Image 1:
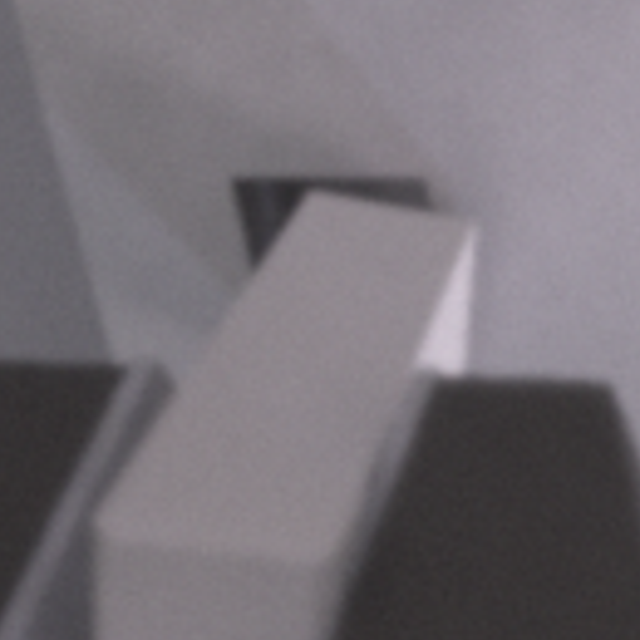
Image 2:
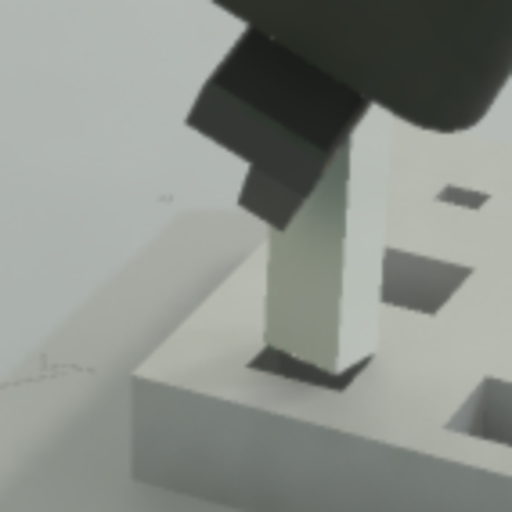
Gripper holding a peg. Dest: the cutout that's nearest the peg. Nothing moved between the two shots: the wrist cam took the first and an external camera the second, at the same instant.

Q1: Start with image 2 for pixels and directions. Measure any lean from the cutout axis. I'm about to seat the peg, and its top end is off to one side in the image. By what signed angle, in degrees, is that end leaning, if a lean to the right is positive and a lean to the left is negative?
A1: 1.6°

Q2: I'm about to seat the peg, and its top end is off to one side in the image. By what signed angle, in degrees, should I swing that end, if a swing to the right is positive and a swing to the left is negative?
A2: -1.6°

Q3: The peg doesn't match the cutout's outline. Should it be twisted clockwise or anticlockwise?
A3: anticlockwise

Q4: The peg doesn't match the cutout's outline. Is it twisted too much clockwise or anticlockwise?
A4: clockwise

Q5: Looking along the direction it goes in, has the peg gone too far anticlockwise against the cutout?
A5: No

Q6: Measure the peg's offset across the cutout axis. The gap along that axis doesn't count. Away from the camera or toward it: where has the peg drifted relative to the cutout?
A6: Away from it

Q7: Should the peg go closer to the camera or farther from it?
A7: Closer

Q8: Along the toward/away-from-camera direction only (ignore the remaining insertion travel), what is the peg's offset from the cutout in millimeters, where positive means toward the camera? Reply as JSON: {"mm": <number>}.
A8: {"mm": -1.4}

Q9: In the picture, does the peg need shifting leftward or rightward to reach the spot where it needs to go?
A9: It needs shifting leftward.

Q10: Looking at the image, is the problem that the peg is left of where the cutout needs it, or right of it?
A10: It's right of it.

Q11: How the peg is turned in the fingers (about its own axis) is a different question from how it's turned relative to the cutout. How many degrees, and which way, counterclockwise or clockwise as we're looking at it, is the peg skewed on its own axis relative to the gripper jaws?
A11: 14.1 degrees clockwise
